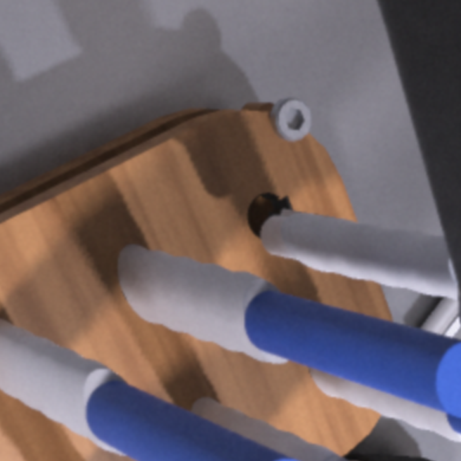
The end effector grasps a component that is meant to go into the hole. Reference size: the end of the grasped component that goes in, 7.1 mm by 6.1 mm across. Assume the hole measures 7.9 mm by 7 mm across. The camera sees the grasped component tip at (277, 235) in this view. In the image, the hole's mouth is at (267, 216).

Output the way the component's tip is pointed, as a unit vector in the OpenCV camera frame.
[-0.59, -0.25, 0.77]
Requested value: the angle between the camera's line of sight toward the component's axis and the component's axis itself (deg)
30 degrees
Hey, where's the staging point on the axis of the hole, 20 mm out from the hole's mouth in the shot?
(331, 227)
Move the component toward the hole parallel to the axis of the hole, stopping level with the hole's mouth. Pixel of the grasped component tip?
(241, 228)
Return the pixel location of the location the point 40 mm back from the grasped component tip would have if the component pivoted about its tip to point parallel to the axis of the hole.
(426, 263)
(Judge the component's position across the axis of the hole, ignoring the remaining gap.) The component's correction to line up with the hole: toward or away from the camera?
Away
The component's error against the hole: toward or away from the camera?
Toward
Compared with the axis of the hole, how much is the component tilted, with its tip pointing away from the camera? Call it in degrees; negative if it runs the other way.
0
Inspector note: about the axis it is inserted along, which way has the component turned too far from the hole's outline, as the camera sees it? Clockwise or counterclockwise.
counterclockwise
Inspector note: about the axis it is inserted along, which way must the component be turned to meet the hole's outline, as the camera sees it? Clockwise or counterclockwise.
clockwise
